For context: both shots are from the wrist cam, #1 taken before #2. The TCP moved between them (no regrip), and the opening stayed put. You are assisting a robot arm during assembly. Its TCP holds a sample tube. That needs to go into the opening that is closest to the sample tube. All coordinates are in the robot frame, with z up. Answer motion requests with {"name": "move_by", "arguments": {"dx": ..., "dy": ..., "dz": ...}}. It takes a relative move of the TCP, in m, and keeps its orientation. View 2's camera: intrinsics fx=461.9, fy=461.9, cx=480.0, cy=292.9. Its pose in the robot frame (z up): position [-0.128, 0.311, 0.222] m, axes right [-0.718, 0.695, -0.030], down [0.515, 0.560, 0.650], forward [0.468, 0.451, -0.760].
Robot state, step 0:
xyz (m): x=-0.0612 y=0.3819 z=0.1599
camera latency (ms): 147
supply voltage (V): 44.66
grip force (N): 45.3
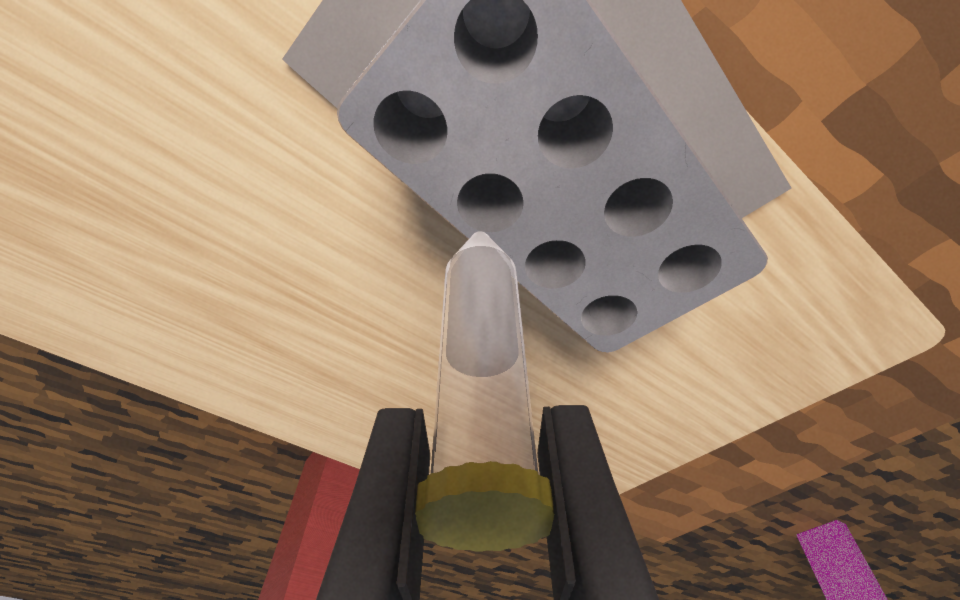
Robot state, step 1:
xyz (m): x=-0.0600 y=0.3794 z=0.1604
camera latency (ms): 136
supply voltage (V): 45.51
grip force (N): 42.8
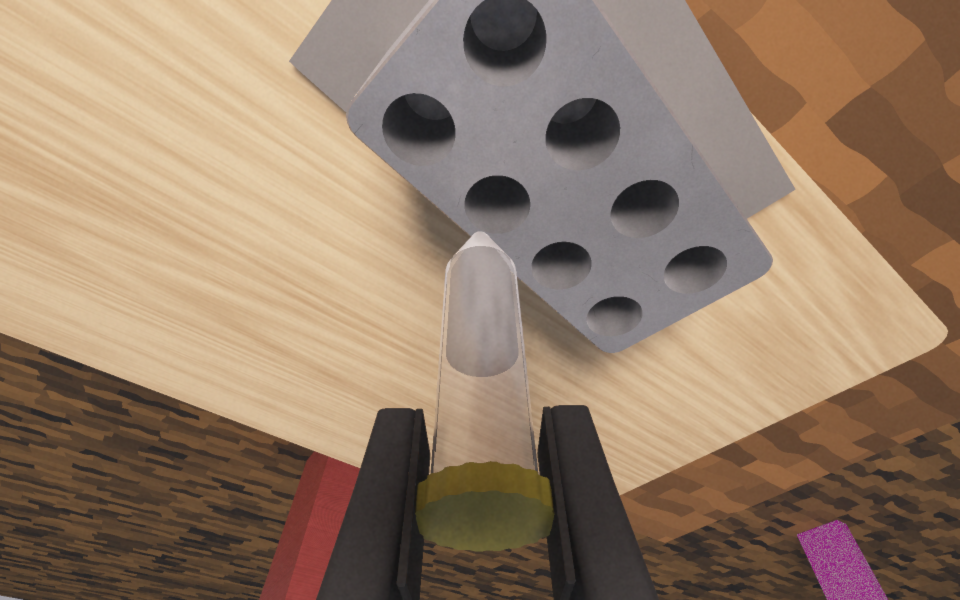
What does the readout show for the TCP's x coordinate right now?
-0.0600 m
